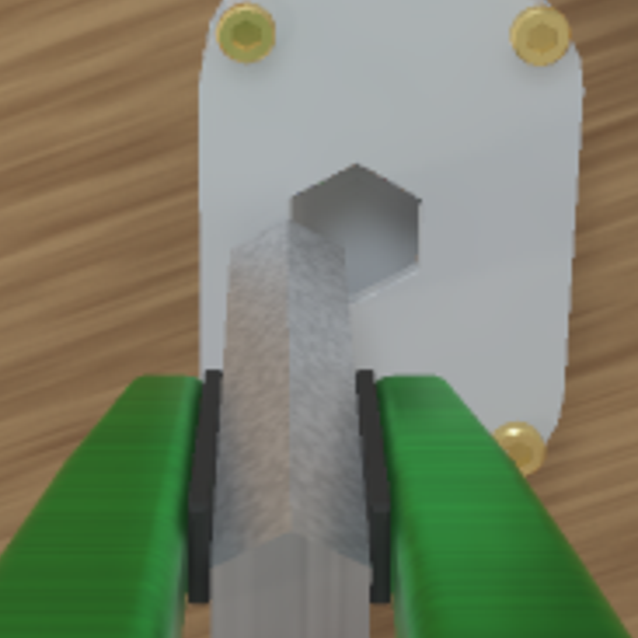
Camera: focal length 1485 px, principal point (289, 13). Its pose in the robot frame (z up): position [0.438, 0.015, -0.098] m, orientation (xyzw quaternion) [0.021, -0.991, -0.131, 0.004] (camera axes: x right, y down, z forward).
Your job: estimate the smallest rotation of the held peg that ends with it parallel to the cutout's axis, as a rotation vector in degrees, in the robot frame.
[5, 0, 0]

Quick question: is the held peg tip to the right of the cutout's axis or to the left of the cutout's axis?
left

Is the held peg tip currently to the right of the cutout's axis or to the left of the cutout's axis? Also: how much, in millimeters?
left, 8 mm

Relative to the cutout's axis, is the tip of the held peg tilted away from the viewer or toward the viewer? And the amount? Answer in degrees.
toward, 5°

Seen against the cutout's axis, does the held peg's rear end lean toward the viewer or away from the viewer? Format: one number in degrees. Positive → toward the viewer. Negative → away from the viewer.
-5

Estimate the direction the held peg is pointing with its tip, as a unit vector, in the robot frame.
[0.01, -0.09, -1.00]

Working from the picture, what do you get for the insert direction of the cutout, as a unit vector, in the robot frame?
[0.00, 0.00, -1.00]

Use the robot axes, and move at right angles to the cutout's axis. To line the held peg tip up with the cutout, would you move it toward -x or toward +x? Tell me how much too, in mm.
-x, 8 mm

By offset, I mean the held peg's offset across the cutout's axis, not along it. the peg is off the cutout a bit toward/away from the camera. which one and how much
away, 3 mm

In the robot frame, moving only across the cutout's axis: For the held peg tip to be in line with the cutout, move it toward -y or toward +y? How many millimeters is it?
-y, 4 mm
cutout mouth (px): (355, 235)
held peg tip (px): (287, 276)
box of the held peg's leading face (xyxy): [230, 222, 344, 329]
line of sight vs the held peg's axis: 30°
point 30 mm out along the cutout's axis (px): (368, 357)
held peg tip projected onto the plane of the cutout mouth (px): (287, 265)
